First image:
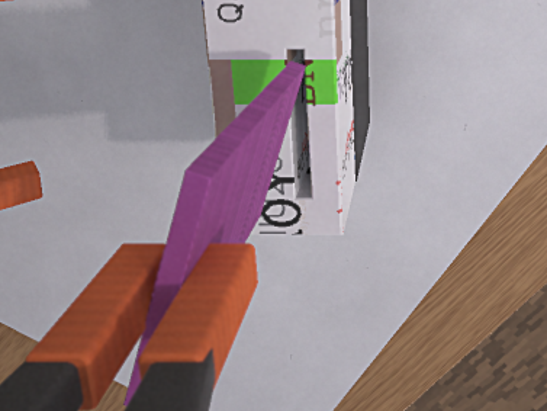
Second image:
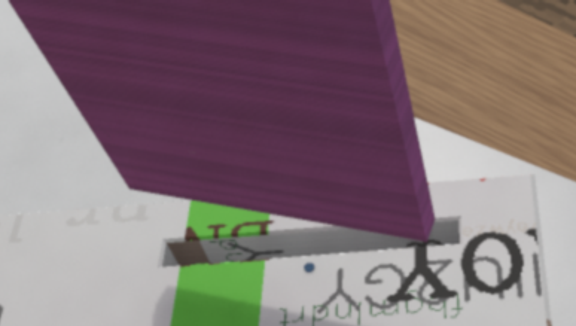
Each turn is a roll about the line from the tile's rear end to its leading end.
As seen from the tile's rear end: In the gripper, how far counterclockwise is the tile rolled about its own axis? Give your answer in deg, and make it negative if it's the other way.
-19
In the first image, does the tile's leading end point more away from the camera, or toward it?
away
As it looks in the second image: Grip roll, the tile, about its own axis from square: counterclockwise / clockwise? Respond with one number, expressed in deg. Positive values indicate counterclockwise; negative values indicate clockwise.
-19
